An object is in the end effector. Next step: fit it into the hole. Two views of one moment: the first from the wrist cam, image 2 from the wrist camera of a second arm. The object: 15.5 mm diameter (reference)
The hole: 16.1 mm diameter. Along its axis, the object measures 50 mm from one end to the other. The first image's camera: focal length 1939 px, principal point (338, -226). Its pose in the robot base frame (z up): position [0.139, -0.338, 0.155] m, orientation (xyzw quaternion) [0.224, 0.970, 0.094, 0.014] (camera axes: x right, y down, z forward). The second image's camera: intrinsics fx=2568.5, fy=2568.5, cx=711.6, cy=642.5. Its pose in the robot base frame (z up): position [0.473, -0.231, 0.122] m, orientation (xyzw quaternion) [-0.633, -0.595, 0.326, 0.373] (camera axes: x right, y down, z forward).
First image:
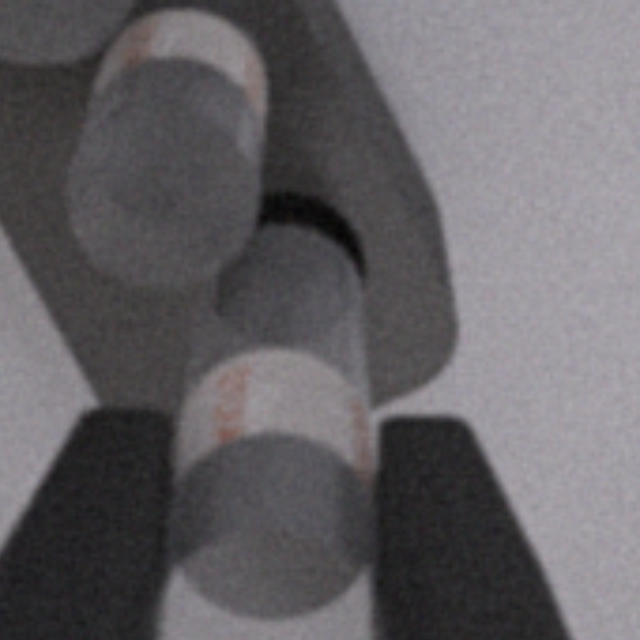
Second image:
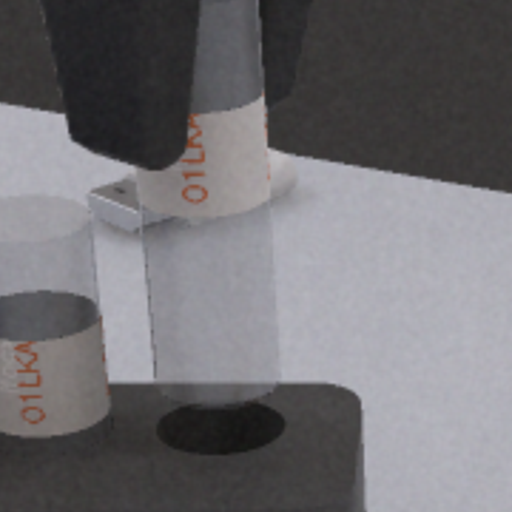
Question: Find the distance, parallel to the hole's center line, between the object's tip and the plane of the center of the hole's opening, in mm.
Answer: 5.8 mm

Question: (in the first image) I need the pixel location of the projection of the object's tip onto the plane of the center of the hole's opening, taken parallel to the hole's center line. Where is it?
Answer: (281, 271)

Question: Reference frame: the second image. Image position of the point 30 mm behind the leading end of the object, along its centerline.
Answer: (201, 154)

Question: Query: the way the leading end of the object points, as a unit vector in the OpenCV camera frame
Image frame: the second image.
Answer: [-0.03, 0.86, 0.51]

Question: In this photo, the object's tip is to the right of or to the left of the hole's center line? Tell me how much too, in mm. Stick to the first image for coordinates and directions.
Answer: left, 0.2 mm

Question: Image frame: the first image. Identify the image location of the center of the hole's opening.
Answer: (283, 269)

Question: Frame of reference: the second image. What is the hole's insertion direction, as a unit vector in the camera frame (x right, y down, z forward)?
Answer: [-0.03, 0.86, 0.51]

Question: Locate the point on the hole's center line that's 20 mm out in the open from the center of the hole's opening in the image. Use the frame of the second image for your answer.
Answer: (210, 277)

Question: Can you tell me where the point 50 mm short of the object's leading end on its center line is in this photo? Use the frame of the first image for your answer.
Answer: (268, 629)

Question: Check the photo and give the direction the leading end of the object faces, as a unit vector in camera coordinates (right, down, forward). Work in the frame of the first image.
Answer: [-0.01, -0.19, 0.98]

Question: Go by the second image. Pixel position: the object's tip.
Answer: (218, 385)

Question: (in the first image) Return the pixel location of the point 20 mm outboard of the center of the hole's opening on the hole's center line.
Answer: (280, 370)

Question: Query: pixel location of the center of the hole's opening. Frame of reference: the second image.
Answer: (220, 426)

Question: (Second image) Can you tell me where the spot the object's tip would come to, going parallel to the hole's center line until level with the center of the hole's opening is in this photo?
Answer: (221, 427)

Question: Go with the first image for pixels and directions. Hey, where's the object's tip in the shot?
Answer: (280, 298)
